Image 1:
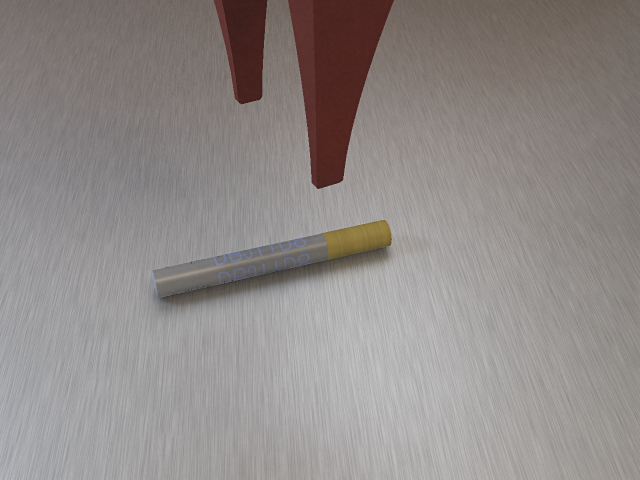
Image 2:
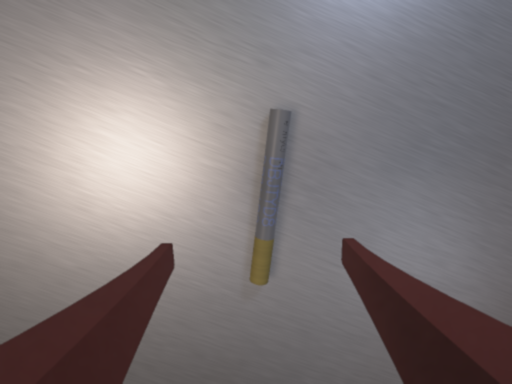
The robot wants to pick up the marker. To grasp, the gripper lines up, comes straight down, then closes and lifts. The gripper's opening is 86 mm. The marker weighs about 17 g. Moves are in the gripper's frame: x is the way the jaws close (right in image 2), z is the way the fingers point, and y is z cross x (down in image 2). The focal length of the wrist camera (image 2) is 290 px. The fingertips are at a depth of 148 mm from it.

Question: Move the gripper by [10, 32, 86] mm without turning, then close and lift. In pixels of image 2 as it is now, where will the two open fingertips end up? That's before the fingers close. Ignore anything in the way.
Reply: [217, 243] and [321, 240]

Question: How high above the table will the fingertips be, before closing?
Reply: 7 mm

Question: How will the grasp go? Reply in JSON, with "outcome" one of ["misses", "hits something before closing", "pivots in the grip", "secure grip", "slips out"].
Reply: {"outcome": "secure grip"}

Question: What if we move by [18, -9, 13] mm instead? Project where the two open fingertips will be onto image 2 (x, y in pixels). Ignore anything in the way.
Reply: [211, 228] and [368, 223]

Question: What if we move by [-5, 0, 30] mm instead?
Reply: [179, 232] and [319, 228]

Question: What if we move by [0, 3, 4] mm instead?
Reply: [176, 256] and [339, 251]

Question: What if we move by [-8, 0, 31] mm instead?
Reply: [173, 232] and [313, 228]

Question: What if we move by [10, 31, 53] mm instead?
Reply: [211, 260] and [332, 257]

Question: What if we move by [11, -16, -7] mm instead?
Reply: [189, 229] and [370, 224]

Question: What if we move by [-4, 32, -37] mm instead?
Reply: [146, 364] and [353, 359]

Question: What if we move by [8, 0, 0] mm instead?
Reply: [190, 253] and [358, 249]
